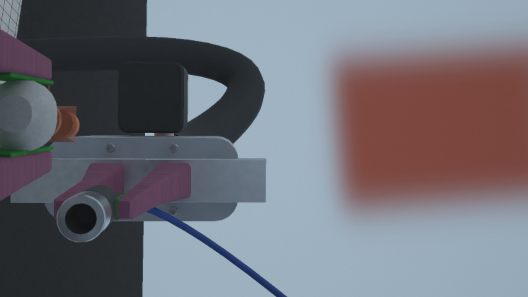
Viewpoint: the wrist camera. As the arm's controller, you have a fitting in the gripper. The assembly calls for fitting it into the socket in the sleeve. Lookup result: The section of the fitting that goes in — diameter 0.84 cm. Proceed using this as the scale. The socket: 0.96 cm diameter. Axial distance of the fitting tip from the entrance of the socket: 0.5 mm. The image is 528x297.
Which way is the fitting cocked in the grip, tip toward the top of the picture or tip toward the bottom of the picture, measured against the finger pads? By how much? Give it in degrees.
4° down
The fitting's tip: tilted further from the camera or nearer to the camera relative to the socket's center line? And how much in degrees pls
6° further
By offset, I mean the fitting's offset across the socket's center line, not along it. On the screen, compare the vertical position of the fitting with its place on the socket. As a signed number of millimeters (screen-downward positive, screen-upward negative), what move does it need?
+29.0 mm
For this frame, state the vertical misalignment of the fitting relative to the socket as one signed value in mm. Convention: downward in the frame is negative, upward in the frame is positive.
+29.0 mm
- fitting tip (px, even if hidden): [65, 125]
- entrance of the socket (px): [80, 218]
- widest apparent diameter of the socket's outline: 32 px
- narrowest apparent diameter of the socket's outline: 31 px
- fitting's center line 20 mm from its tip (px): [47, 121]
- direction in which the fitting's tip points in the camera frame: [-0.18, 0.05, 0.98]
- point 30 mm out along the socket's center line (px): [43, 245]
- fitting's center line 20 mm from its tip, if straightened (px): [39, 124]
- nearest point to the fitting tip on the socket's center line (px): [80, 219]
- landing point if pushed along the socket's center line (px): [66, 125]
